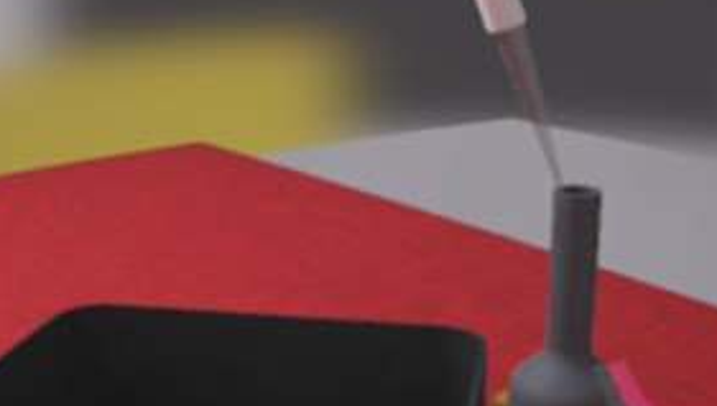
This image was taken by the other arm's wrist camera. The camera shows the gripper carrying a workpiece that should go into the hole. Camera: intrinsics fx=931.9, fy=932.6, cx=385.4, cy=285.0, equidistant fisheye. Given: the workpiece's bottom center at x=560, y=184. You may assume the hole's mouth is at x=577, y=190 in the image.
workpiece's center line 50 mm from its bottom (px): x=510, y=34
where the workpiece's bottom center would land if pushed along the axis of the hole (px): x=559, y=192
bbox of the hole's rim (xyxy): [560, 186, 595, 194]
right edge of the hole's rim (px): x=595, y=191
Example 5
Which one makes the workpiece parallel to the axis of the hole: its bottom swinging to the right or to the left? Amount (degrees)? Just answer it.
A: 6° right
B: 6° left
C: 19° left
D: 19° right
C
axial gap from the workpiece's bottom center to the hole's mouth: 2.4 mm
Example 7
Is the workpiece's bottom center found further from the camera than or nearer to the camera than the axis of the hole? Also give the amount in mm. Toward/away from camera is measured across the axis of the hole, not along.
Can't tell exactly from this view: somewhere between 17.0 mm nearer and 2.0 mm nearer. I'd look again from closer, or from another side.
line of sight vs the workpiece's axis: 71°
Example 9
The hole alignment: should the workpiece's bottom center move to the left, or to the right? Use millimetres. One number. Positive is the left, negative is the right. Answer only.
-5.7
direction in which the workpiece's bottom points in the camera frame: [0.35, 0.86, 0.37]
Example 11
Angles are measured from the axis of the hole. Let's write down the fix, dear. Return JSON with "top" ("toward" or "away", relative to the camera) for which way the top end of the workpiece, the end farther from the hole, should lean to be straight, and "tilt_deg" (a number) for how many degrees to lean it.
{"top": "away", "tilt_deg": 7}
